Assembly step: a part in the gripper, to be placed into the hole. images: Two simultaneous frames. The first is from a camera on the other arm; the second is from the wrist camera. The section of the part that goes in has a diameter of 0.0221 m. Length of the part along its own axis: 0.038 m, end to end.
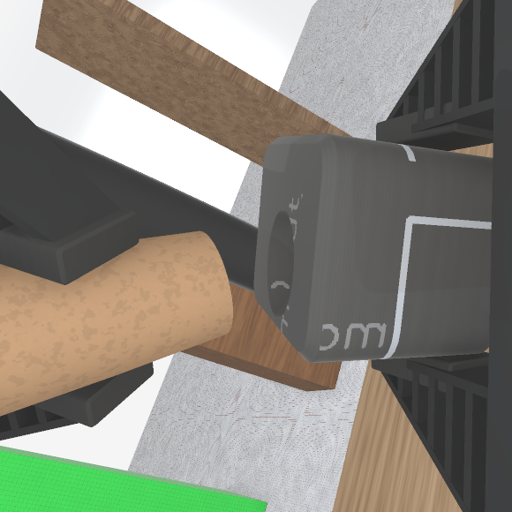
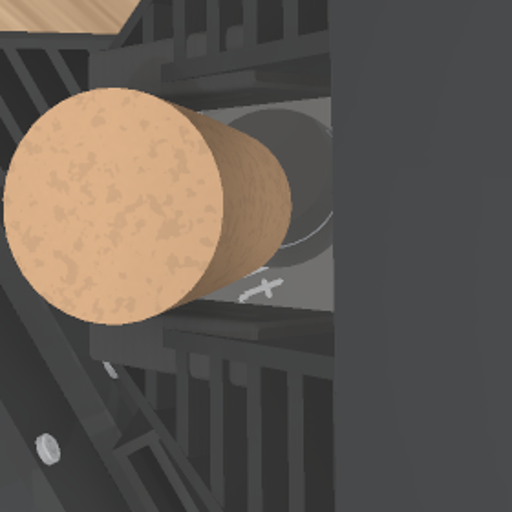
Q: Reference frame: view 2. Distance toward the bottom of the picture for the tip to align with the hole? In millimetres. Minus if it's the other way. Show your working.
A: Tip at [216, 204], hole at [275, 188]
Gap along the axis ≈ 14.4 mm
Pushed straight in, it lands at [215, 191]
Its miss has a component of 2.5 px toward the bottom of the picture
Scale that way ≈ 6.98 px/mm
Offset = 2.5 / 6.98 = 0.4 mm
Answer: -0.4
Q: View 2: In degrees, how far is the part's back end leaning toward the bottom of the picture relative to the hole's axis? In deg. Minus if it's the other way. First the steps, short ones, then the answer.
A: Tip at [216, 204]
30 mm back along its center line: [136, 205]
If it were straight, that would be at [217, 244]
The difference has a component of 36.1 px toward the top of the picture
At about 9.46 px/mm, that's 36.1 / 9.46 = 3.8 mm
Its back end leans asin(3.8 / 30) = 7° that way, so its tip points toward the bottom of the picture
Answer: -7
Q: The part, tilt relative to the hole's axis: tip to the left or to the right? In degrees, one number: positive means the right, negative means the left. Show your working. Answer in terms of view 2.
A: Tip at [216, 204]
30 mm back along its center line: [136, 205]
If it were straight, that would be at [217, 244]
The difference has a component of 81.6 px to the left
At about 9.55 px/mm, that's 81.6 / 9.55 = 8.5 mm
Its back end leans asin(8.5 / 30) = 16° that way, so its tip points to the right
Answer: 16
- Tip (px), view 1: [211, 283]
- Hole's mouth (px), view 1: [279, 263]
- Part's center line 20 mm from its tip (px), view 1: [89, 313]
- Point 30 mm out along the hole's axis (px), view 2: [289, 220]
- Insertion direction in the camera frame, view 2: [0.04, -0.10, 0.99]
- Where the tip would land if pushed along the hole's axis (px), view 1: [287, 284]
